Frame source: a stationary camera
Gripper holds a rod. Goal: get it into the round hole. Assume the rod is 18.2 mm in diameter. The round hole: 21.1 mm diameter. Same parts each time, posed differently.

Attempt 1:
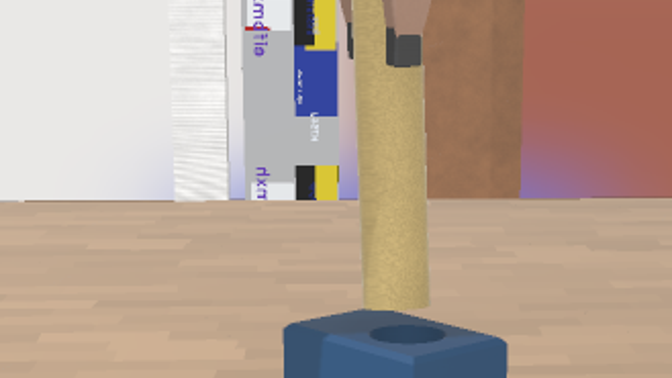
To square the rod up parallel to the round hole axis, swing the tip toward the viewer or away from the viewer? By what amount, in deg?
Away, 6°
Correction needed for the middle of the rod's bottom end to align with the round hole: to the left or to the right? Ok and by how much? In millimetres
Right, 3 mm

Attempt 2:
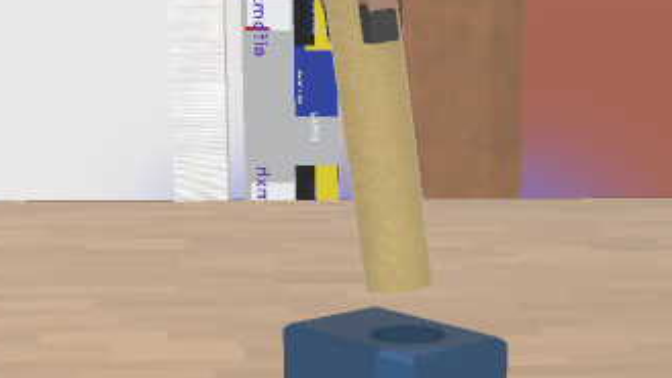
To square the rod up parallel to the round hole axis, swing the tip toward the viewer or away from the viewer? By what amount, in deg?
Toward, 1°
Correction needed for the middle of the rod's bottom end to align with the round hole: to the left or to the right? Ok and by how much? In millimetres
Right, 2 mm

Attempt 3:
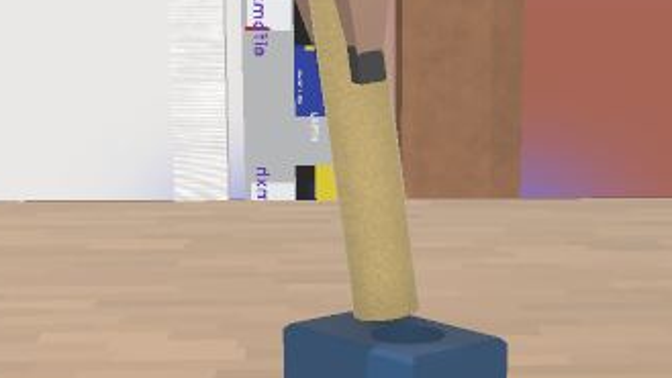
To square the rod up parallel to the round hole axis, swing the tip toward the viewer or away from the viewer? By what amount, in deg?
Toward, 3°
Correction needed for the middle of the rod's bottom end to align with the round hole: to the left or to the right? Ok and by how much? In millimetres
Right, 6 mm

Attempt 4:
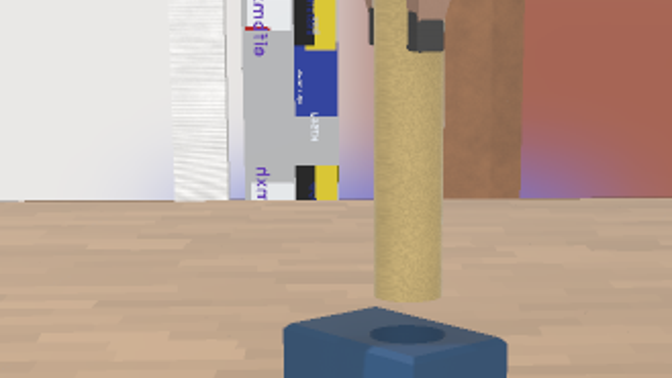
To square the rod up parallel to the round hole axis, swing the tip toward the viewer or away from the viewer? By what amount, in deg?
0°
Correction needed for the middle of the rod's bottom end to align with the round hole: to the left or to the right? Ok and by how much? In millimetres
0 mm

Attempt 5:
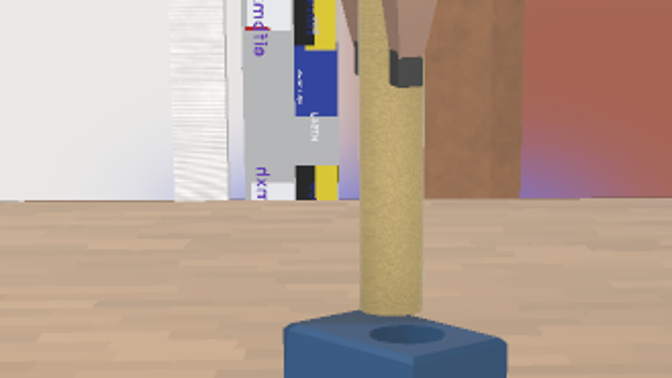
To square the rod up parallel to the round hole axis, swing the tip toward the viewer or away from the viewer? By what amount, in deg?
0°
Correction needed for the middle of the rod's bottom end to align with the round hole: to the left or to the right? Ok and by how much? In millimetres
Right, 5 mm

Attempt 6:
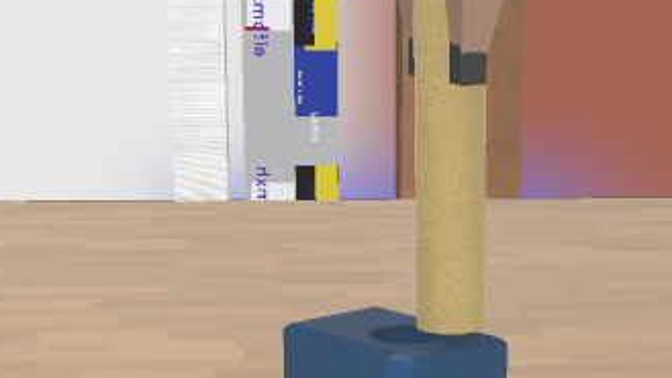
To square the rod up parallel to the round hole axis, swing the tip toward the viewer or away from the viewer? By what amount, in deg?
0°
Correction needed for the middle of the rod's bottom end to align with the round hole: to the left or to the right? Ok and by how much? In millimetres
Left, 11 mm

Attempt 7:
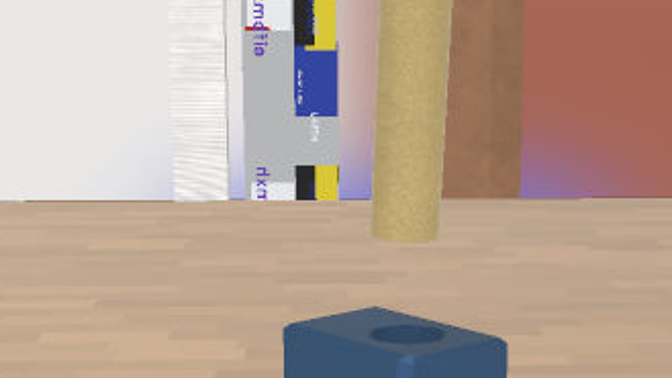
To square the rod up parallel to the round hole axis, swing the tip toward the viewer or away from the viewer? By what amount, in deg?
Toward, 7°
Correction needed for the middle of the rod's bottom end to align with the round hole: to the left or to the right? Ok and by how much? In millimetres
Right, 1 mm

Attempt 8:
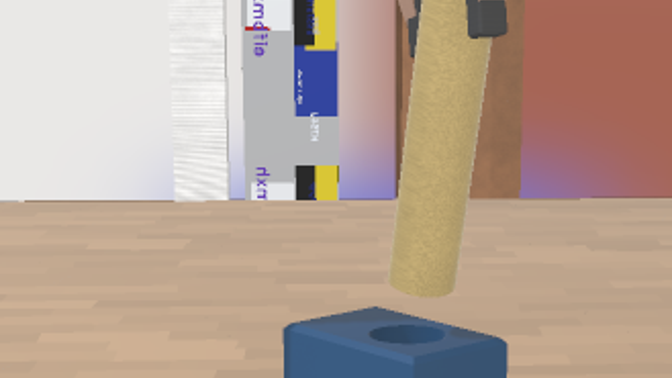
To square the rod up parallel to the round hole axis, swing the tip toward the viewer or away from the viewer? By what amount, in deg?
Toward, 15°
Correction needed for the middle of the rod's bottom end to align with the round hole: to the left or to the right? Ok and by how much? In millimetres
Left, 4 mm
